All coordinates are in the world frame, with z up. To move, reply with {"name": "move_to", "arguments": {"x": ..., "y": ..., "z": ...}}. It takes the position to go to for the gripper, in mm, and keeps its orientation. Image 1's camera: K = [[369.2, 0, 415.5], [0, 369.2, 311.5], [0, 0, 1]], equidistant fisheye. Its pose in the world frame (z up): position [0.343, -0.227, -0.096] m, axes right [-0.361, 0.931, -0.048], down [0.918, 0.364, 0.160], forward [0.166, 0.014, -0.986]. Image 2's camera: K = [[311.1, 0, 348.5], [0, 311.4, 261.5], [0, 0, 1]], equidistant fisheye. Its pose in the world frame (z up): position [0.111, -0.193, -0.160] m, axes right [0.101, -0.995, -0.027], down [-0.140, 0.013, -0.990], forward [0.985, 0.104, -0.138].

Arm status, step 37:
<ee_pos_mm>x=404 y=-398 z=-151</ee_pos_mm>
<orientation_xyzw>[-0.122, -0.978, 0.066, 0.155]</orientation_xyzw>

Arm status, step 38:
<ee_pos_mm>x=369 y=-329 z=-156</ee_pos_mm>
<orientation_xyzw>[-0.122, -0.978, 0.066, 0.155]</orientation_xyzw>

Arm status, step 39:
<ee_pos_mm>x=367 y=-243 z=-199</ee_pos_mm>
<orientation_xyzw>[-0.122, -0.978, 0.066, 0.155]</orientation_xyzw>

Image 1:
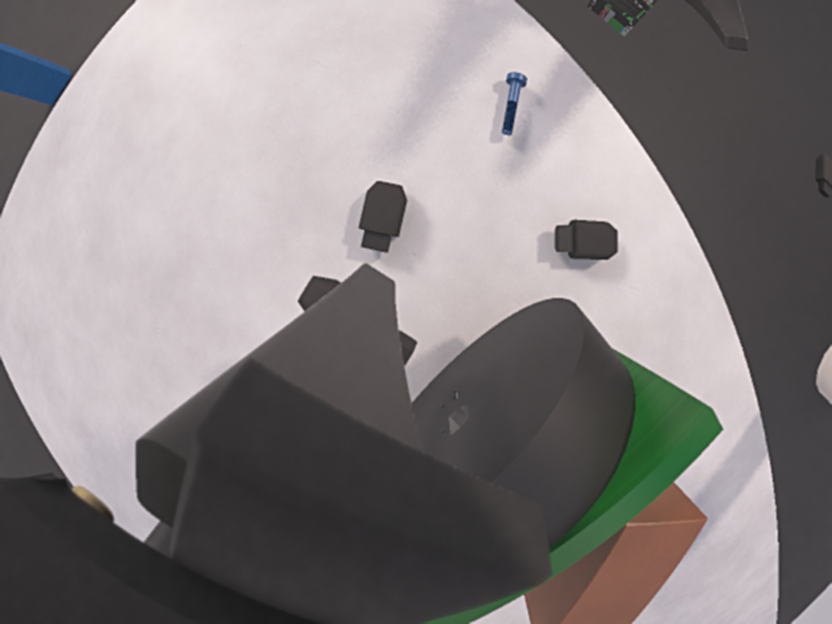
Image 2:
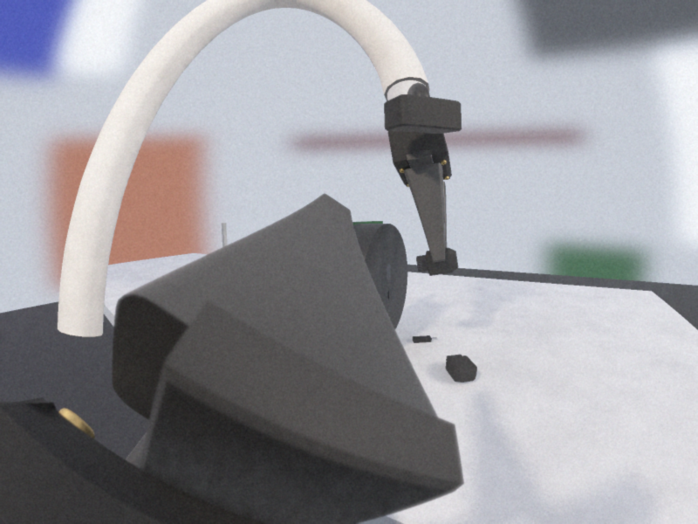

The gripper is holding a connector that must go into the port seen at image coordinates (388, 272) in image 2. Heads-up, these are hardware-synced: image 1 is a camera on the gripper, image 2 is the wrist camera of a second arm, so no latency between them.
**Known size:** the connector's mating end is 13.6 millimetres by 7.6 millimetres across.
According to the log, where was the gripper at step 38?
x=369 y=-329 z=-156

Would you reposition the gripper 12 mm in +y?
{"name": "move_to", "arguments": {"x": 367, "y": -231, "z": -199}}
